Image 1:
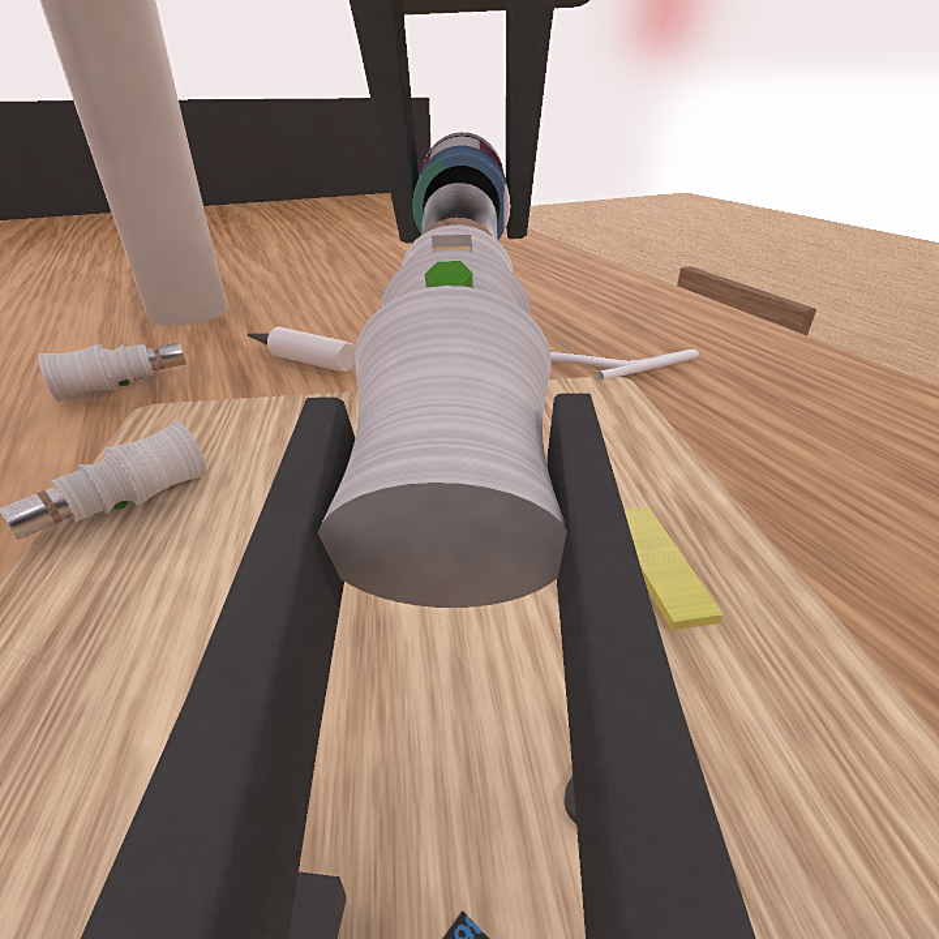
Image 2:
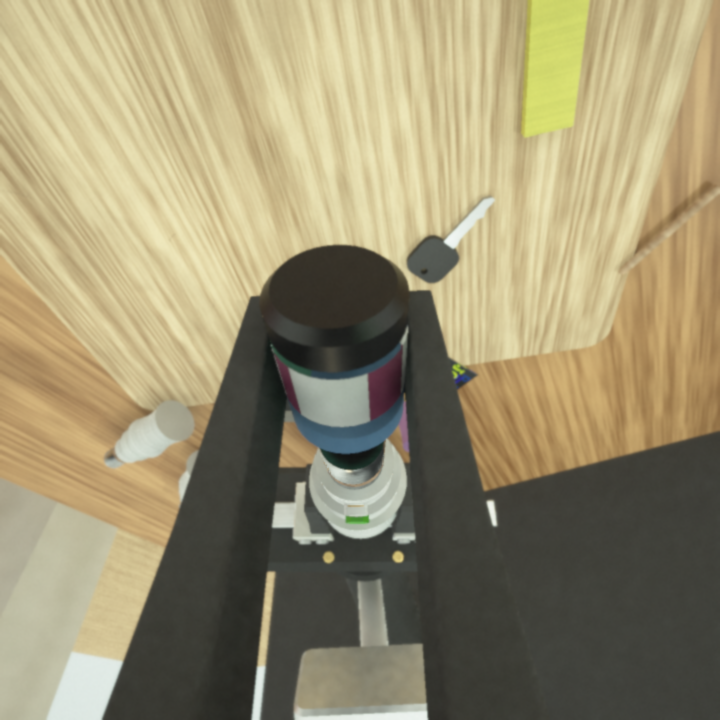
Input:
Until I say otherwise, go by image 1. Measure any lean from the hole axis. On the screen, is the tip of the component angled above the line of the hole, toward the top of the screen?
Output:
Yes
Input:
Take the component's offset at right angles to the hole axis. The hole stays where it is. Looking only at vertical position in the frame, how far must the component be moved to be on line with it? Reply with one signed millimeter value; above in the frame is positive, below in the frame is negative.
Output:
-1 mm
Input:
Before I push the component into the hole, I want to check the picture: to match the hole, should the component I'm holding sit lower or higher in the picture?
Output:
lower
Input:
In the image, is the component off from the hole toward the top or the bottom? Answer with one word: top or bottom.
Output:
top
